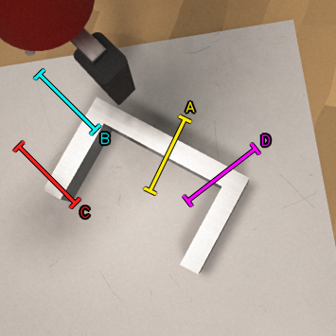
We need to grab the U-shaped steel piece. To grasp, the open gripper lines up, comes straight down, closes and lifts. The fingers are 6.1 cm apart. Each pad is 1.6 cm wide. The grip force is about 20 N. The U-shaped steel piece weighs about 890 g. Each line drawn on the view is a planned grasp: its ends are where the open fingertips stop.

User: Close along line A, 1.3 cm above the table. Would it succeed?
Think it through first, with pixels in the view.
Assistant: Open fingertips: (150, 190) and (184, 119)
Way in: clear.
The fingers overlap it by 1.8 cm from their tips.
Width at the pads: 1.4 cm
Once gripped, the pads press on it head-on.
Weight: about 890 g
Center of mass: (157, 171), 1.9 cm horizontally from the middle of where it's gripped
The pads can hold that.
Answer: Yes.
